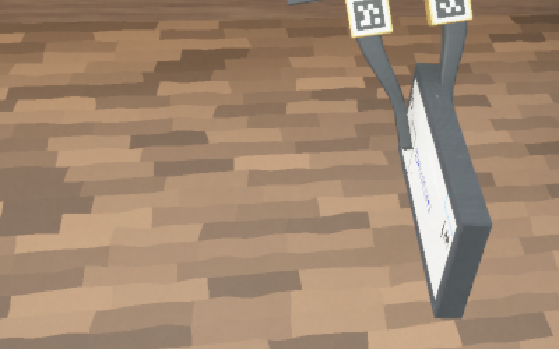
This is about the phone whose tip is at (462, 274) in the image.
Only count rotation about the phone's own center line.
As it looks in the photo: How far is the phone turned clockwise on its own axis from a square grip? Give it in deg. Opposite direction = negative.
+16.5
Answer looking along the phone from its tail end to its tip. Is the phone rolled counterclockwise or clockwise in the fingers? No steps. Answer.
counterclockwise
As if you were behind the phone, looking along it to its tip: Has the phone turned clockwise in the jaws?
no
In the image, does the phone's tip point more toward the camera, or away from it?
toward
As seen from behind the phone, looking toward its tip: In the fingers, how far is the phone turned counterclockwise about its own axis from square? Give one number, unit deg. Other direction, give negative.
+16.5
